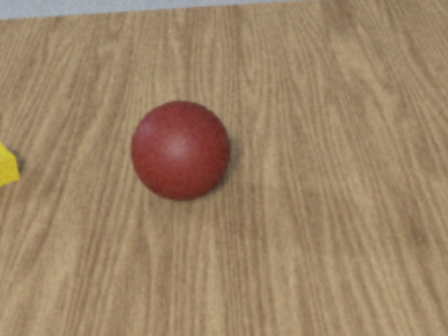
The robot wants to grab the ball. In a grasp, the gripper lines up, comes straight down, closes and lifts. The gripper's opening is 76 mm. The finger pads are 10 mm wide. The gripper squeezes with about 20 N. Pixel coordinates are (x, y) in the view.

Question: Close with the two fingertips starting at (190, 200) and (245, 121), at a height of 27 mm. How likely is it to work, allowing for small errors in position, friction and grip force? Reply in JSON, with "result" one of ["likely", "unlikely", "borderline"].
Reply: {"result": "unlikely"}
